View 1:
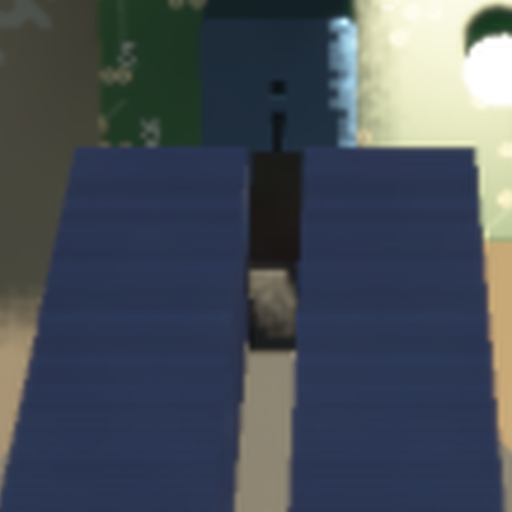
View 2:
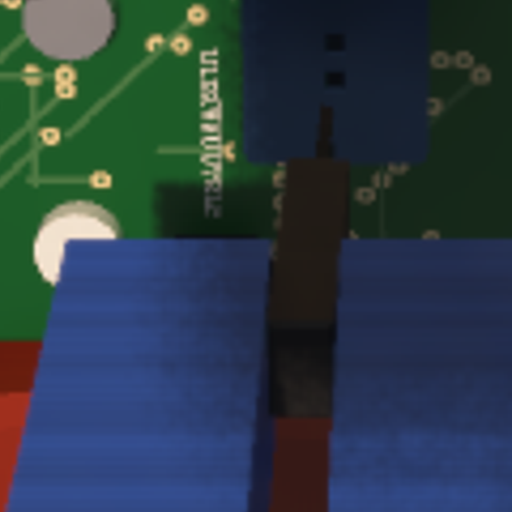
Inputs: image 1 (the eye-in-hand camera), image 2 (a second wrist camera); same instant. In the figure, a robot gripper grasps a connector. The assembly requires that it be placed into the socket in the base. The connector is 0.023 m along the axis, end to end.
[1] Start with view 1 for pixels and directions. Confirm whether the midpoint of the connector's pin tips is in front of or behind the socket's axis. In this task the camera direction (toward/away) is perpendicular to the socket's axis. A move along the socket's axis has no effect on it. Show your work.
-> View 1: tip at (277, 140), socket at (277, 104)
View 2: tip at (327, 129), socket at (335, 62)
Let g be the gap along the axis, d the offset away from view 1's camera, and s the offset to the right in view 1
s ≈ 0.2 mm
In view 1 it looks 2.5 mm out along the axis: 0.5 g + 0.87 d = 2.5
In view 2 it looks 3.9 mm out along the axis: 0.46 g - 0.89 d - 0.01 s = 3.9
Solving: g = 6.6 mm, d = -0.9 mm
So: In front

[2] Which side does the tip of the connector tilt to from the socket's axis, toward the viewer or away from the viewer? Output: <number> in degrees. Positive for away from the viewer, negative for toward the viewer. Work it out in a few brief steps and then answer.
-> If it were straight, the connector would be seen about 31° from end-on
It's seen about 27° from end-on
Its rear end leans 31 - 27 = 4° toward the viewer, so its tip points away from the viewer
So: 4
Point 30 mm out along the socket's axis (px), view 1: (260, 351)
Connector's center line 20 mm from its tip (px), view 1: (276, 286)
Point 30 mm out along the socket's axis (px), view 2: (319, 336)
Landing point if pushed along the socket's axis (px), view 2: (330, 76)
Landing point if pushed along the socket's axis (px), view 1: (281, 93)
